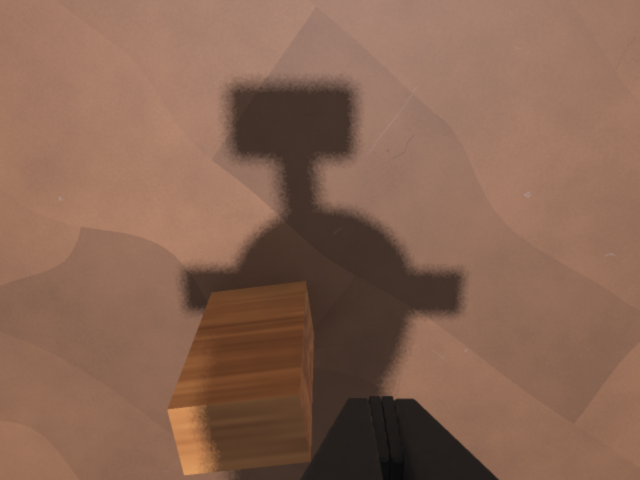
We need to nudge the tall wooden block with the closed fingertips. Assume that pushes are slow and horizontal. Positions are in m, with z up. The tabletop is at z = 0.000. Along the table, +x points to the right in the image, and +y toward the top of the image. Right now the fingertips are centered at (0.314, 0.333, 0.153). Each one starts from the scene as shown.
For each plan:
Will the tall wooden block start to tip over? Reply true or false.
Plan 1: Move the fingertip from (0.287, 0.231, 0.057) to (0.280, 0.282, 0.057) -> true
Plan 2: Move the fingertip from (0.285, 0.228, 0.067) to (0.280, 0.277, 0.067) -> true
